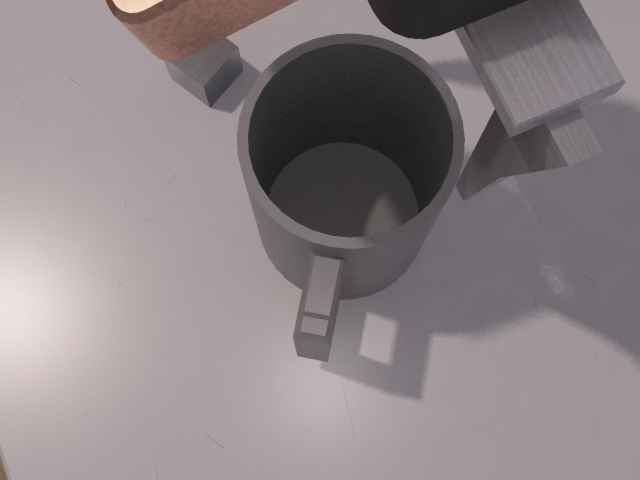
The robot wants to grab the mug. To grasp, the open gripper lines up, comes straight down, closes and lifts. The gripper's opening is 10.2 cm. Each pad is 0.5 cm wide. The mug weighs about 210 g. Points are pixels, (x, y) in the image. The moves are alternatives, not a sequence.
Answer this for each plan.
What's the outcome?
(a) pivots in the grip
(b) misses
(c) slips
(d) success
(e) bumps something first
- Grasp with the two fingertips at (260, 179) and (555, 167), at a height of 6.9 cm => e
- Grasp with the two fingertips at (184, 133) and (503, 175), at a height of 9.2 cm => d
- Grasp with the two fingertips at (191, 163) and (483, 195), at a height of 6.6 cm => d
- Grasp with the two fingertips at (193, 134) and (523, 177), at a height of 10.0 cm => b
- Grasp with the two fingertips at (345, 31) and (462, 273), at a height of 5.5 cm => c
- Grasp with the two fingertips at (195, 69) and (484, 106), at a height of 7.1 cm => c
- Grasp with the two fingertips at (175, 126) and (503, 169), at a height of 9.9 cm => b
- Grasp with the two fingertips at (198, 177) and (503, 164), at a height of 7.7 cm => d
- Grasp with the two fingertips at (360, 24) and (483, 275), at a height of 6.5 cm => c
